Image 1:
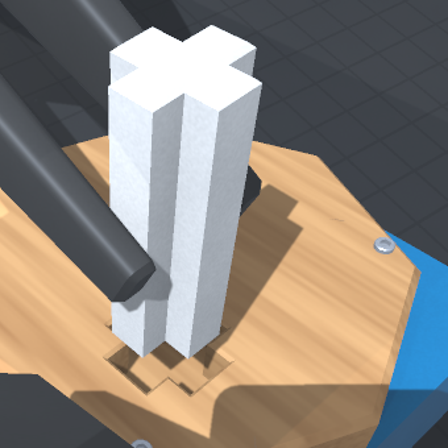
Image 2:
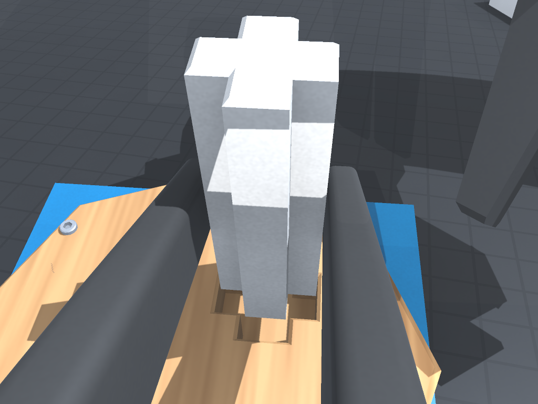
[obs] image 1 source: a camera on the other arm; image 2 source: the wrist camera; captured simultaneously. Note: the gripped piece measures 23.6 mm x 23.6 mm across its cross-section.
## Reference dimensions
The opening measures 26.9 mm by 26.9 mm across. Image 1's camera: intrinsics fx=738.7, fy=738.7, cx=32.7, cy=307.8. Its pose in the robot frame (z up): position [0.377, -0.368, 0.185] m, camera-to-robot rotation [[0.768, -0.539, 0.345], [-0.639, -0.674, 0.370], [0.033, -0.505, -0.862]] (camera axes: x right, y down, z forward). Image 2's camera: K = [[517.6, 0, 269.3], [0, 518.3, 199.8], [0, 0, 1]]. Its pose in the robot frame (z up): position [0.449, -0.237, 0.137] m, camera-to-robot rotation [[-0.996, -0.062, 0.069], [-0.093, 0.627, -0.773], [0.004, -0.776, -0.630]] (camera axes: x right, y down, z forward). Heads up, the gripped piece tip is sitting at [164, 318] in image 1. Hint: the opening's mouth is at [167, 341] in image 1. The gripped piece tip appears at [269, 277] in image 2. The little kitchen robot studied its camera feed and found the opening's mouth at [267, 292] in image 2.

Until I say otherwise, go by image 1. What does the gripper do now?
It's lined up and straight, so slide it straight in.
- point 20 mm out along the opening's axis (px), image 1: [172, 287]
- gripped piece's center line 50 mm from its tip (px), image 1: [177, 144]
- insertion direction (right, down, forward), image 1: [0.09, 0.63, 0.77]
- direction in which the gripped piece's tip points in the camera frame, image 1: [0.09, 0.63, 0.77]
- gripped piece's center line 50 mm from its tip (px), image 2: [265, 132]
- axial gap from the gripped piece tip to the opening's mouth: 8.9 mm
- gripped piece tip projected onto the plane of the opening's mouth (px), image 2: [270, 295]
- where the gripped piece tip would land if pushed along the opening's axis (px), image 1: [162, 341]
